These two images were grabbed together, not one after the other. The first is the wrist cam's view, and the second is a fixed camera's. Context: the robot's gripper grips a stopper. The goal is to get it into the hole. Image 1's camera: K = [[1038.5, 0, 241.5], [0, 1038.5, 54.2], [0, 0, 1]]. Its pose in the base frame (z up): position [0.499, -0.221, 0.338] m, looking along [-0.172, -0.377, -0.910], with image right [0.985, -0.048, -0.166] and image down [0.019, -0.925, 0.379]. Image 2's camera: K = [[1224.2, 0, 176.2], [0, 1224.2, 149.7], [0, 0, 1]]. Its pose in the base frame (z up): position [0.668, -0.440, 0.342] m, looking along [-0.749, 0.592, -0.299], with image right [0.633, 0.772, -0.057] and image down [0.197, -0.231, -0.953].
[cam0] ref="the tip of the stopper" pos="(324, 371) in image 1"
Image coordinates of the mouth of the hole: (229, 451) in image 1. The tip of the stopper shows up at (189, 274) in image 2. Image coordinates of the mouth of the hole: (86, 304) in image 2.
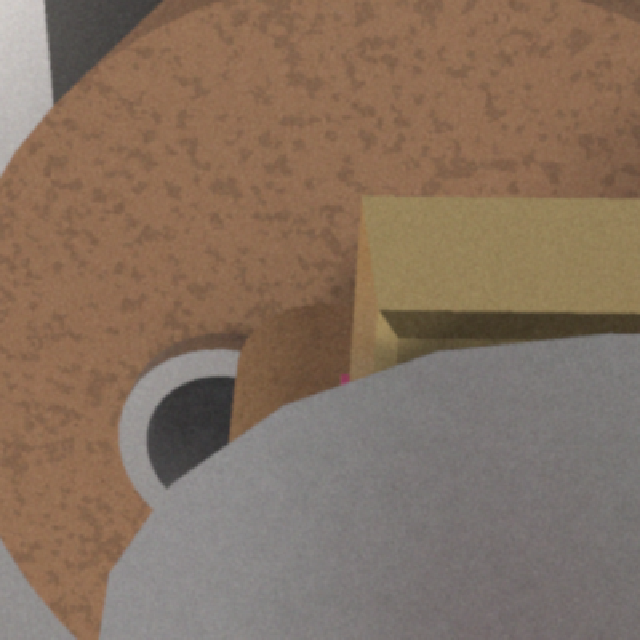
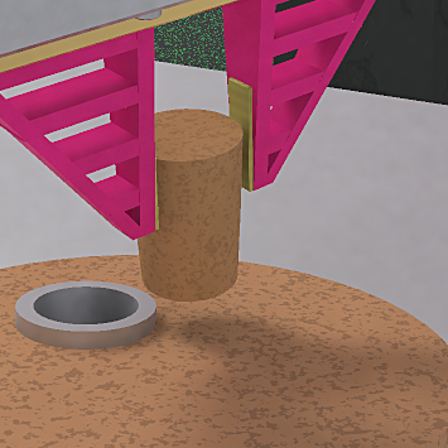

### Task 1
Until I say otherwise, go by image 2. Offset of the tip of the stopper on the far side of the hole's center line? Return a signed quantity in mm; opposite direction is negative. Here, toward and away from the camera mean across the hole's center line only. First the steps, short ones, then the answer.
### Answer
Image 2: tip at (189, 274), hole at (86, 304)
Image 1: tip at (324, 371), hole at (229, 451)
Let g be the gap along the axis, d the offset away from image 2's camera, and s the offset to the right in image 2
s ≈ 20.8 mm
In image 2 it looks 6.0 mm out along the axis: 0.93 g + 0.36 d - 0.02 s = 6.0
In image 1 it looks 7.6 mm across the axis (right is positive): -0.92 d + 0.38 s = 7.6
Solving: g = 6.8 mm, d = 0.3 mm
Answer: 0.3
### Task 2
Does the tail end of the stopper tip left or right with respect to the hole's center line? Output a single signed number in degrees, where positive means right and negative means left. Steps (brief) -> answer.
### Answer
Tip at (189, 274)
30 mm back along its center line: (184, 141)
If it were straight, that would be at (193, 129)
The difference has a component of 10.4 px left
At about 5.17 px/mm, that's 10.4 / 5.17 = 2.0 mm
Its tail end leans asin(2.0 / 30) = 4° that way, so its tip points right
Answer: -4
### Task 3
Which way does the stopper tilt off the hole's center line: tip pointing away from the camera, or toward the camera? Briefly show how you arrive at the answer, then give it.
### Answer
If it were straight, the stopper would be seen about 71° from end-on
It's seen about 57° from end-on
Its tail end leans 71 - 57 = 14° toward the camera, so its tip points away from the camera
Answer: away
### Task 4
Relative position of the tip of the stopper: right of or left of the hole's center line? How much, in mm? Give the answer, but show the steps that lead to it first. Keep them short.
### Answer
Tip at (189, 274), hole at (86, 304)
Gap along the axis ≈ 6.7 mm
Pushed straight in, it lands at (188, 305)
Its miss has a component of 102.7 px right
Scale that way ≈ 4.94 px/mm
Offset = 102.7 / 4.94 = 20.8 mm
Answer: right, 20.8 mm
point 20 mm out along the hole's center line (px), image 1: (195, 573)
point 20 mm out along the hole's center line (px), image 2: (86, 209)
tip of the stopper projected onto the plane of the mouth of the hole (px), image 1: (329, 338)
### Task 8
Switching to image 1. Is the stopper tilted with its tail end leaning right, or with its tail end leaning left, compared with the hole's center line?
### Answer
right
